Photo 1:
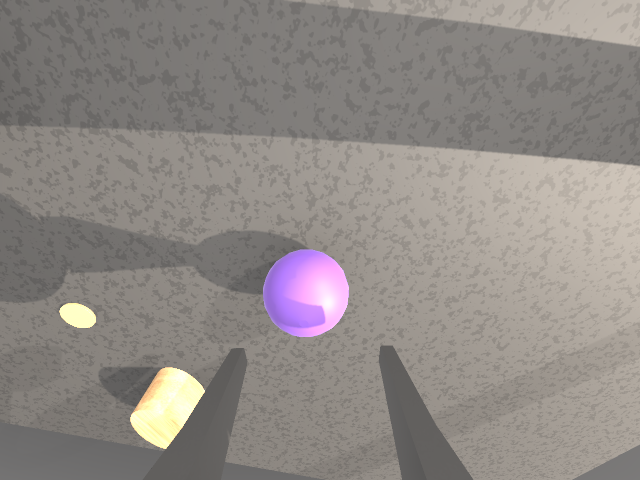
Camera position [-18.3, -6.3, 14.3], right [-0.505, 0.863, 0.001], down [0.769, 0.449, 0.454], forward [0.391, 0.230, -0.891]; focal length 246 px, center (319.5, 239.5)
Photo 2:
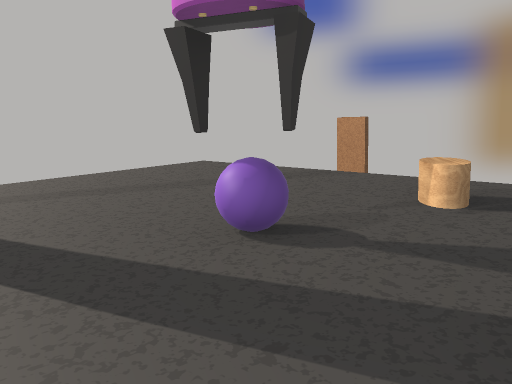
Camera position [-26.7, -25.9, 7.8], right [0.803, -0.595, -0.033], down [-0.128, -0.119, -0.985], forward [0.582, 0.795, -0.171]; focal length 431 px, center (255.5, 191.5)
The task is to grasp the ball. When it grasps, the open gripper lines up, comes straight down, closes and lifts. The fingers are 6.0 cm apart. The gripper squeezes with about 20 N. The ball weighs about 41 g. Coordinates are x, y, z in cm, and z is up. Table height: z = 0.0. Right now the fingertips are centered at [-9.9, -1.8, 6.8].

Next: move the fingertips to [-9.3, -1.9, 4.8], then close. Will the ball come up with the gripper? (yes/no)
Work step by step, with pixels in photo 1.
Open fingertips: [247, 327] and [361, 325]
Their height above the table: 4.8 cm
Way in: clear.
The fingers overlap it by 0.3 cm from their tips.
They meet a corner or a slope.
That's too steep for friction to hold.
Answer: no

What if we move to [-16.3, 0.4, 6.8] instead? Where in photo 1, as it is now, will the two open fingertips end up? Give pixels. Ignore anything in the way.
[368, 272] and [533, 268]

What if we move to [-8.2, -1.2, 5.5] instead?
[249, 355] and [362, 353]
